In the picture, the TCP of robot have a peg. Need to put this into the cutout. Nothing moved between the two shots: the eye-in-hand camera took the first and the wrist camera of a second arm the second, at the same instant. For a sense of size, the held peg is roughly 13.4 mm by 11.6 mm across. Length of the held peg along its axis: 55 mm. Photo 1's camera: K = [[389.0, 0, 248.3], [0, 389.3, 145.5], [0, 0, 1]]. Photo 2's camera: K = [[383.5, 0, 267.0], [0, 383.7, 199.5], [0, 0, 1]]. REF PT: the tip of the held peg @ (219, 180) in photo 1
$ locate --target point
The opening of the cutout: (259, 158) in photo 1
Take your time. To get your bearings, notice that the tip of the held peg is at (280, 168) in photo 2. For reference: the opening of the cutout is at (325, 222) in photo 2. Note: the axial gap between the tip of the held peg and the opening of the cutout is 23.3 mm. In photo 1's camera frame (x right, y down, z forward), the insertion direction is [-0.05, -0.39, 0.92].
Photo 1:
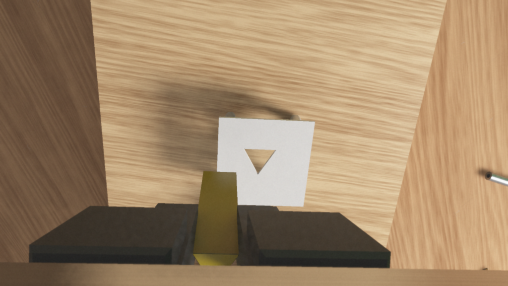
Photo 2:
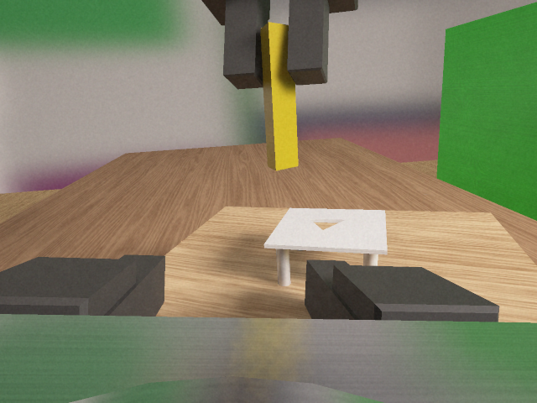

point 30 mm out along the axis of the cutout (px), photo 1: (265, 189)
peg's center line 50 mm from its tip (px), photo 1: (215, 254)
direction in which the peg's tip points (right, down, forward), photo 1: [-0.05, -0.35, 0.93]
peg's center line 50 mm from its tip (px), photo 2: (274, 39)
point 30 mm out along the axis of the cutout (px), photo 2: (324, 151)
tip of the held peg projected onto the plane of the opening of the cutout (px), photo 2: (283, 221)
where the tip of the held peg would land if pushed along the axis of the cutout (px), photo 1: (220, 156)

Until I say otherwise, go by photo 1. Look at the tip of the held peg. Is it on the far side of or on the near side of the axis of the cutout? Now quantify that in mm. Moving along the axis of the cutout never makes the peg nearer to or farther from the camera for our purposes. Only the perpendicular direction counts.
near side, 2.4 mm

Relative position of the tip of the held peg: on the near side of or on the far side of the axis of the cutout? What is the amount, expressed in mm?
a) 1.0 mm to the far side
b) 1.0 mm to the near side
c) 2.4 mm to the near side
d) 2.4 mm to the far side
c

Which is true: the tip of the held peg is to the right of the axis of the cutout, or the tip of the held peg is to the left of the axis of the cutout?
left

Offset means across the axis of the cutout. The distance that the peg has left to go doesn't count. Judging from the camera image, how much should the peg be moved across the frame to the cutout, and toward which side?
18.1 mm toward the right

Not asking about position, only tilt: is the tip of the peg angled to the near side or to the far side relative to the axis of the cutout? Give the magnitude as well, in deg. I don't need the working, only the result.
far side, 2°

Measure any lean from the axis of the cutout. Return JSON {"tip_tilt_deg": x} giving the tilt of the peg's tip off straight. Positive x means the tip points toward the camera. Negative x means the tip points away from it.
{"tip_tilt_deg": -2}

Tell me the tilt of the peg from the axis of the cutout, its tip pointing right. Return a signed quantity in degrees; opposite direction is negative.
0
